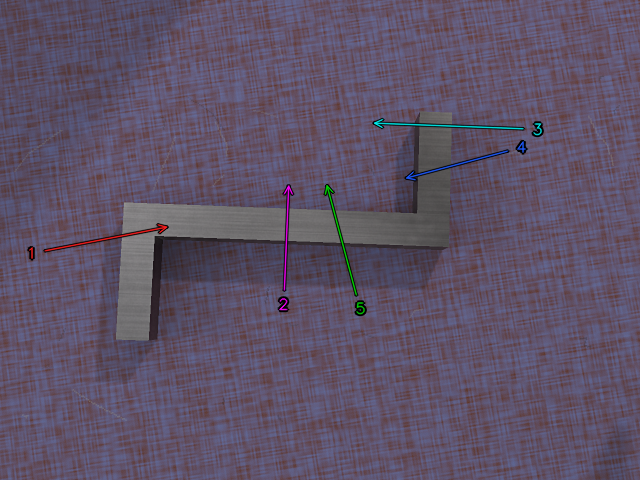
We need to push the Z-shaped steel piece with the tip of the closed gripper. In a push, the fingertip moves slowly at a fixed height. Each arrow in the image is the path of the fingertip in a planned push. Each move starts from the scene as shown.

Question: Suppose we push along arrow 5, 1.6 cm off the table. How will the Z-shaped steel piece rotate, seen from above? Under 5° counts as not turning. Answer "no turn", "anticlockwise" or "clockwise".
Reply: anticlockwise

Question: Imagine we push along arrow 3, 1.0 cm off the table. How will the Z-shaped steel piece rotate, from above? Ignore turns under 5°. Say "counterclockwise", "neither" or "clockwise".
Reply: counterclockwise
